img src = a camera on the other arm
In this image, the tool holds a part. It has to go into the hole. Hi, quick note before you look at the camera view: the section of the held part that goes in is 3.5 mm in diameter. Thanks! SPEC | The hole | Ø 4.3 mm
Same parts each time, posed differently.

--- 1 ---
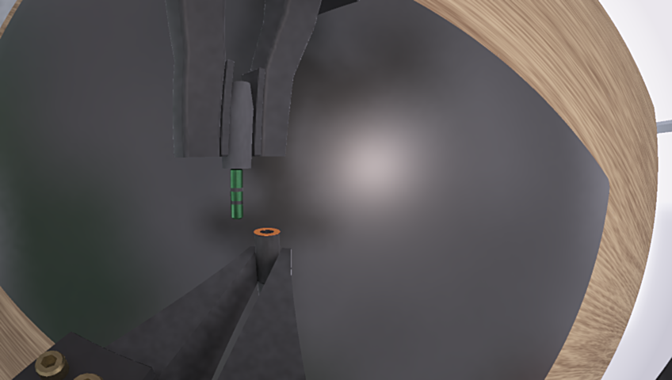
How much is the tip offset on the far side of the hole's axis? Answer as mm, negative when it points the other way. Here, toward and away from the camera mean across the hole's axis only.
-1.4

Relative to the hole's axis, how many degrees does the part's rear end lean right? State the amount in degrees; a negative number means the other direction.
0
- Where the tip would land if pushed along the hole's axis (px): (238, 233)
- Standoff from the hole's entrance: 4.5 mm

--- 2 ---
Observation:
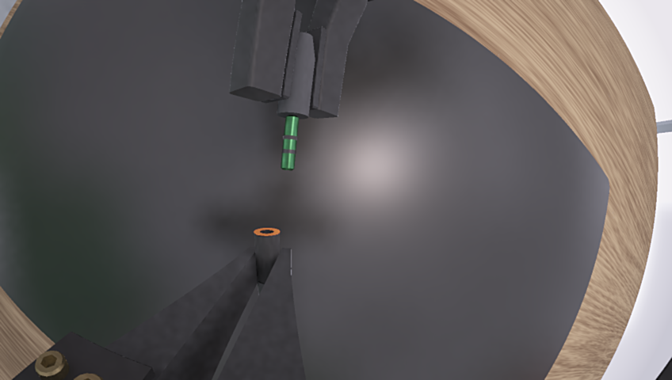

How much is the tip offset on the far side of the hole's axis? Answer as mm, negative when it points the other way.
-7.3

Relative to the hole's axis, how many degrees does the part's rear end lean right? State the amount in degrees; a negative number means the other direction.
4
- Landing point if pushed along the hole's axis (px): (287, 239)
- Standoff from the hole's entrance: 18.3 mm

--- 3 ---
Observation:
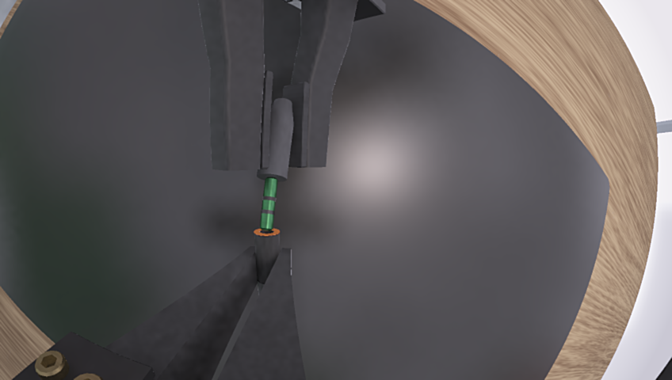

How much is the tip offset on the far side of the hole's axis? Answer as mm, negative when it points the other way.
-8.3

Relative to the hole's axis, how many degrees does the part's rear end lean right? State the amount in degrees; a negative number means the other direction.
7
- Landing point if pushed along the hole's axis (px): (266, 240)
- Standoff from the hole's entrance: 2.8 mm

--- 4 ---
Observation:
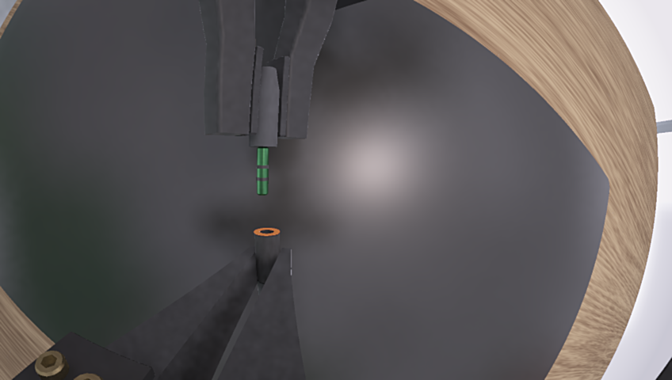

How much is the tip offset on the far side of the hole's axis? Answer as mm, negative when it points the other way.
2.7

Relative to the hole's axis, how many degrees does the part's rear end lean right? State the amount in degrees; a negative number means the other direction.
0
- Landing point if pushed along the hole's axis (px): (263, 229)
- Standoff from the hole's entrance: 10.4 mm

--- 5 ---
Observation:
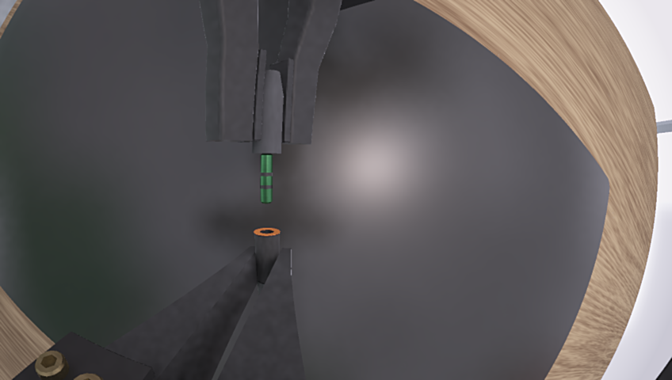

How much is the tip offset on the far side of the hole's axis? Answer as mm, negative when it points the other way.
0.0

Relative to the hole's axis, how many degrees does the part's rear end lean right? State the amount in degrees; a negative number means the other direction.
0
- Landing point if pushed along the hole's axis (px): (266, 231)
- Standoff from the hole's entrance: 8.5 mm

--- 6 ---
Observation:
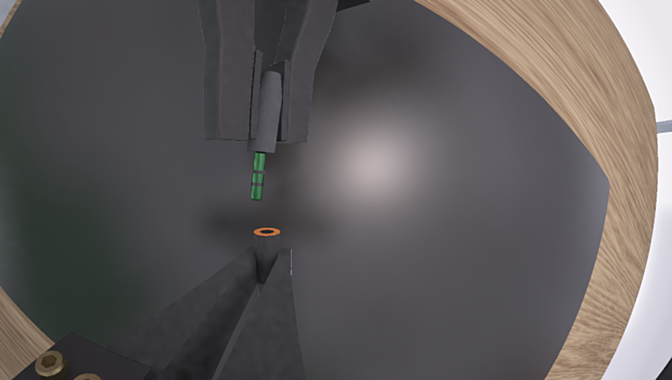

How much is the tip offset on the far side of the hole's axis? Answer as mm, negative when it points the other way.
2.1

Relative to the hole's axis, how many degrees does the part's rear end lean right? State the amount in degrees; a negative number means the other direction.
5
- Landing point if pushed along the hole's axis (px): (256, 229)
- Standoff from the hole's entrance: 9.0 mm

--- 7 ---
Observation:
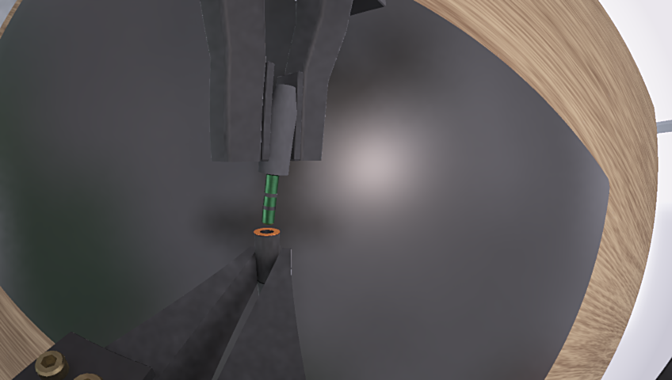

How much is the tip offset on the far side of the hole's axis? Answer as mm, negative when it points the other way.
-3.6

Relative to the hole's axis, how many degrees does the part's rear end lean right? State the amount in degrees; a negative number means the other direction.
6
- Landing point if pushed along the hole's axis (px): (268, 235)
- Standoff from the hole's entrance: 3.4 mm
